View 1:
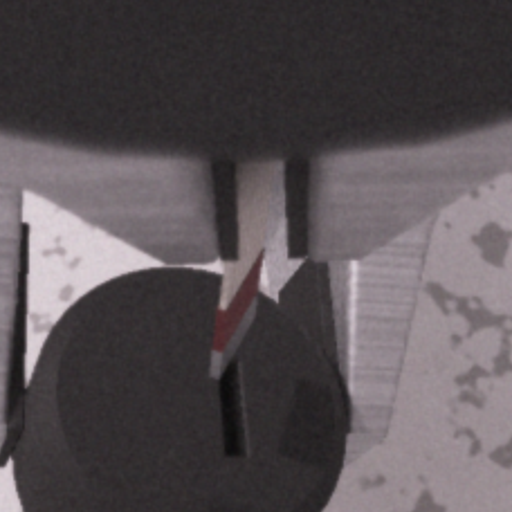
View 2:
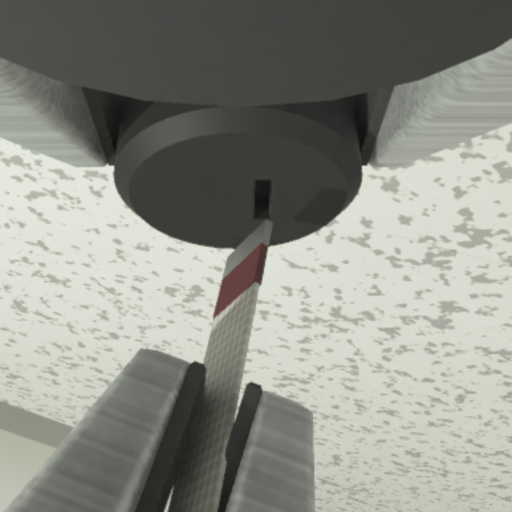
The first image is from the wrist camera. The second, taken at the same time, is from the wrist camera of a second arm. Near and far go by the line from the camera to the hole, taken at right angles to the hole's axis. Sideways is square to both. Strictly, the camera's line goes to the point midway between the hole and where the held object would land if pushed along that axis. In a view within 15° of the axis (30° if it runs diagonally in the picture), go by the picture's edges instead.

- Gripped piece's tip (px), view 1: [232, 345]
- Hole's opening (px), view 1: [232, 407]
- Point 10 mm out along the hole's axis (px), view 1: [261, 365]
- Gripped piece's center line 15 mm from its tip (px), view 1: [246, 239]
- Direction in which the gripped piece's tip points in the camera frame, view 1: [-0.11, 0.75, 0.65]
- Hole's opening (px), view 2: [262, 201]
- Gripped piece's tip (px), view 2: [249, 240]
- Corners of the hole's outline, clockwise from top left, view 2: [255, 180], [272, 180], [269, 221], [253, 221]
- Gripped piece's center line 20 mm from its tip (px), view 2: [219, 377]
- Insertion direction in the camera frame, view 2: [0.00, -0.79, 0.62]
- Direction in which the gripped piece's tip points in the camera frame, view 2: [0.17, -0.60, 0.78]
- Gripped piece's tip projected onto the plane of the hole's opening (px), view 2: [248, 189]
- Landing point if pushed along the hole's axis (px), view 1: [212, 379]
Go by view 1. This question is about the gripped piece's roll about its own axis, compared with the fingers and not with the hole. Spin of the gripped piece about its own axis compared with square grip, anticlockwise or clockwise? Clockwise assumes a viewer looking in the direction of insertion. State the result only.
Clockwise
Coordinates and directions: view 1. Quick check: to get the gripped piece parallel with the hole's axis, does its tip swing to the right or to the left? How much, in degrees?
Left, 16°
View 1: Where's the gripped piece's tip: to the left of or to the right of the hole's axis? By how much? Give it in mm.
Left, 3.5 mm
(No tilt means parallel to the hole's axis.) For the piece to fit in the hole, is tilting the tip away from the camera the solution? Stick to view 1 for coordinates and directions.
Yes
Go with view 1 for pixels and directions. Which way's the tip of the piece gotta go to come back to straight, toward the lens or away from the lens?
Away
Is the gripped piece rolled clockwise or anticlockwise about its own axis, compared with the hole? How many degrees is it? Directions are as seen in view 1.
Clockwise, 31°
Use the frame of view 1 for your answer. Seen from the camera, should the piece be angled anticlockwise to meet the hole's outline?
Yes
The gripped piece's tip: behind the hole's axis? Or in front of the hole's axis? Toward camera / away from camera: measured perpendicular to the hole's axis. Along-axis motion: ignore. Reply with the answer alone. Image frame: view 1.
Behind
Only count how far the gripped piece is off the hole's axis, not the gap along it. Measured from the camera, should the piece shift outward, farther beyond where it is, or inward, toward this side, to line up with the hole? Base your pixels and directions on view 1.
Inward
